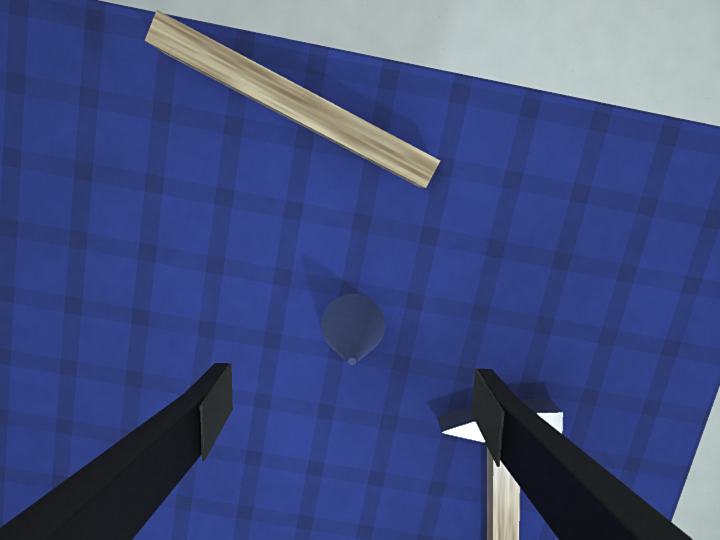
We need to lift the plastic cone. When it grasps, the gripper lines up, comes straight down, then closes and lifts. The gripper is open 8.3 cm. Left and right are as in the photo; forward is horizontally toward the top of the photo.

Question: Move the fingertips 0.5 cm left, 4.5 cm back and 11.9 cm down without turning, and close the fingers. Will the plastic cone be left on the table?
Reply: Yes.

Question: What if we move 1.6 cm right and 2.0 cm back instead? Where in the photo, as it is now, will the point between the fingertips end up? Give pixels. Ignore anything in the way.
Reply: (398, 442)

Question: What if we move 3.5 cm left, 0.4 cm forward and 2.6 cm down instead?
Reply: (264, 352)

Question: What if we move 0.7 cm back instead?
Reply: (353, 407)

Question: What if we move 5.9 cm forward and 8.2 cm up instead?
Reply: (346, 262)

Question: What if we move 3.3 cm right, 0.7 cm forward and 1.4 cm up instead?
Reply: (458, 389)

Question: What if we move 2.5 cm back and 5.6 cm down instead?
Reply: (354, 386)

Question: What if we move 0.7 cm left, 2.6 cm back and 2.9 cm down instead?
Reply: (337, 416)

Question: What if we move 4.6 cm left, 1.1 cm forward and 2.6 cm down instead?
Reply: (237, 334)
